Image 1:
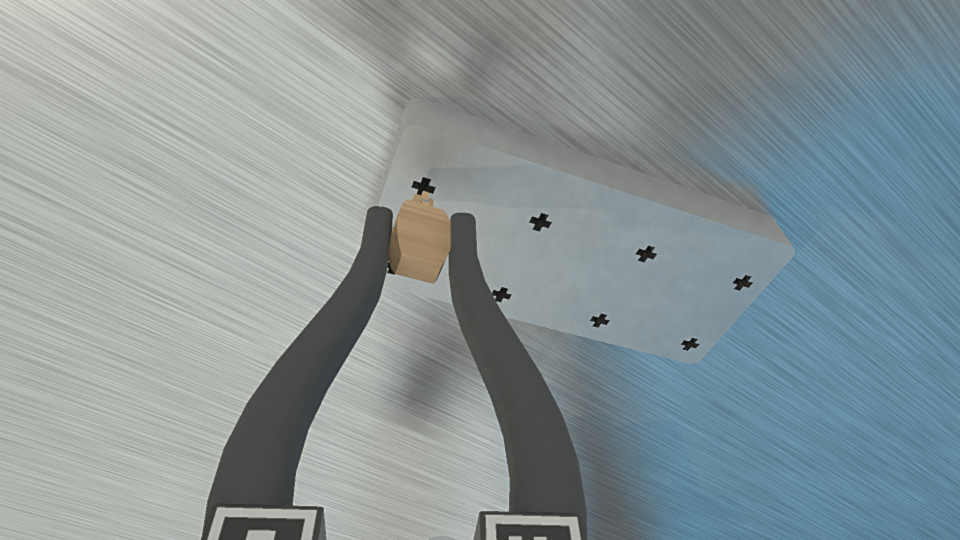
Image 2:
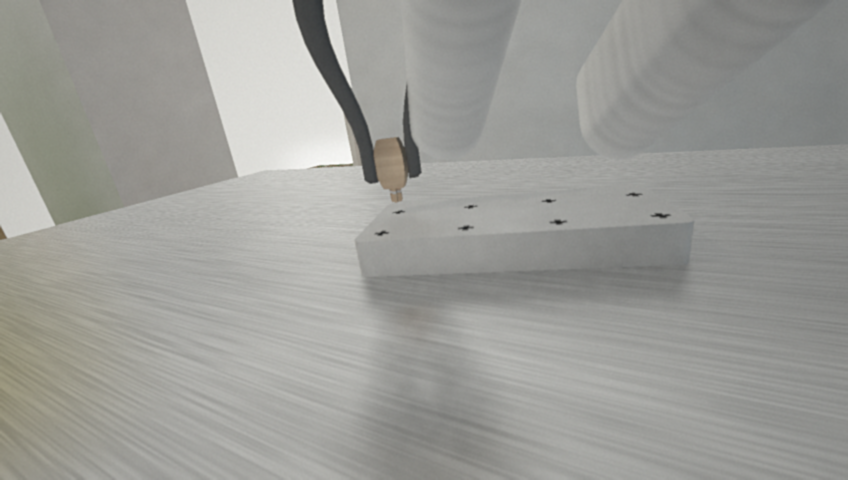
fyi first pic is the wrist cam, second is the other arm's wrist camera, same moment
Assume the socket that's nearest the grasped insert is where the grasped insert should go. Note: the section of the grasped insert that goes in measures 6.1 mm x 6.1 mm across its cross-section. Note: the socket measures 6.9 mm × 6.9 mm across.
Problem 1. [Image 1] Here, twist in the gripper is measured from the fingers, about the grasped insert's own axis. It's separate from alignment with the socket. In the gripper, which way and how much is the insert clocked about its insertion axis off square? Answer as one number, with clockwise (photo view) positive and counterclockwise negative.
14°
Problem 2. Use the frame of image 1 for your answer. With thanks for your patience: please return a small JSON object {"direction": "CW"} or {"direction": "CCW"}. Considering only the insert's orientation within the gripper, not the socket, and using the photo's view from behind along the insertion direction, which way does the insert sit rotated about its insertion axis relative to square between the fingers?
{"direction": "CW"}
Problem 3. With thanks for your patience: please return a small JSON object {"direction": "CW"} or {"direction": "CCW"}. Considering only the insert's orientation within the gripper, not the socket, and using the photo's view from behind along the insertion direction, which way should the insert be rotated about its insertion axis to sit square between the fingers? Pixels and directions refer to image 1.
{"direction": "CCW"}
